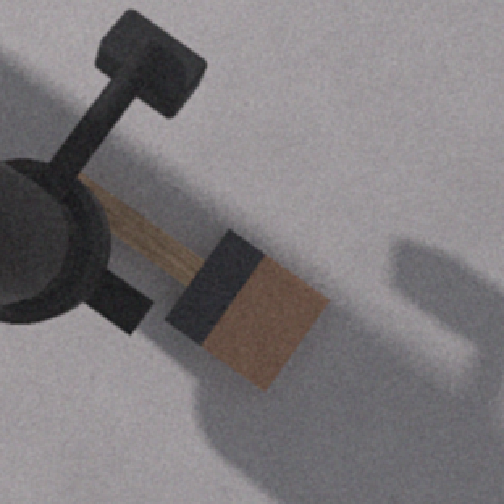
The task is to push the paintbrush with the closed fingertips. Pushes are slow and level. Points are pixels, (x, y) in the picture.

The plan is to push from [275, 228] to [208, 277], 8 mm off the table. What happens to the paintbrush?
It slides along with almost no turn.
